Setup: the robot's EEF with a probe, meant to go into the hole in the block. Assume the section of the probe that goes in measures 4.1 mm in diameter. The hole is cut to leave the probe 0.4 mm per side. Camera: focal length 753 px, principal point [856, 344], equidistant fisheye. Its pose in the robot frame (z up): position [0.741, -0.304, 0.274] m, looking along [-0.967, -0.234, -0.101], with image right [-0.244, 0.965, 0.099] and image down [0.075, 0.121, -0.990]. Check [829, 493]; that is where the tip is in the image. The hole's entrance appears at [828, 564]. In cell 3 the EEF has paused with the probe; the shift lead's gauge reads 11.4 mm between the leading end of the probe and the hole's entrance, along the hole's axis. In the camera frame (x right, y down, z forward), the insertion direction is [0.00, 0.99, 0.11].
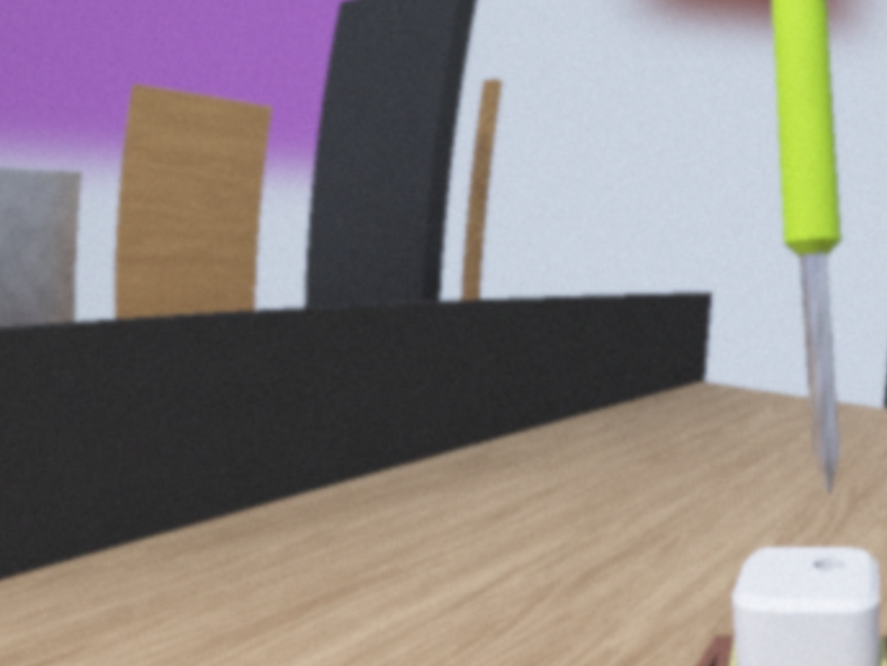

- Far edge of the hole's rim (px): [828, 558]
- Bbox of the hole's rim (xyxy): [812, 558, 844, 570]
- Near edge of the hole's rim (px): [828, 570]
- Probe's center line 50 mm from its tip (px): [807, 157]
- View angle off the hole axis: 67°
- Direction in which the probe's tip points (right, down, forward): [0.06, 1.00, 0.00]
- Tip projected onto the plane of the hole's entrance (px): [829, 563]
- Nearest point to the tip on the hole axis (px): [827, 493]
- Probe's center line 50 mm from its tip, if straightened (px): [828, 149]

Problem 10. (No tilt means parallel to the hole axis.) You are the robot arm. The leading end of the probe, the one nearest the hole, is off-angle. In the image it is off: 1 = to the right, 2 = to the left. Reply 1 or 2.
1

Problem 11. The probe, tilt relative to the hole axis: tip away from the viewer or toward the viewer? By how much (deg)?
Toward, 7°

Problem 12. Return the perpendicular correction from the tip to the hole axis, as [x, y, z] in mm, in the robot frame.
[0.2, -0.2, 0.0]

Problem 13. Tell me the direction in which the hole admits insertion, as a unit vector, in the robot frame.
[-0.03, 0.09, -1.00]
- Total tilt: 8°
